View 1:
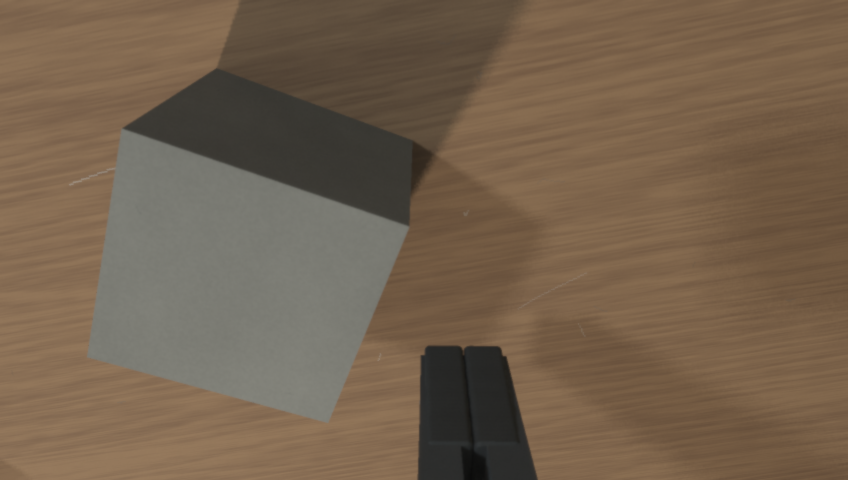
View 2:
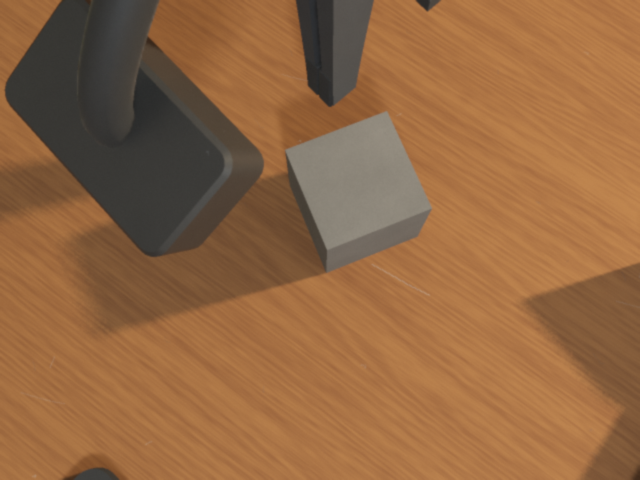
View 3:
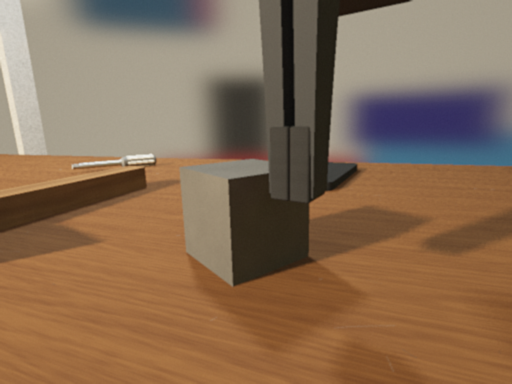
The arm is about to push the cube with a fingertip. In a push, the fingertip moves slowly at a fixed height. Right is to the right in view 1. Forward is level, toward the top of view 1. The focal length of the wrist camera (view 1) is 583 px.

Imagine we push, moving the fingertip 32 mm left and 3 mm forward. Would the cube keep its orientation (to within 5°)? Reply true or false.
false

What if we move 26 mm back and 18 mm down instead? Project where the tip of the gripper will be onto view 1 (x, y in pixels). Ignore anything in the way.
[454, 410]

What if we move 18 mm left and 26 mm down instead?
[384, 308]
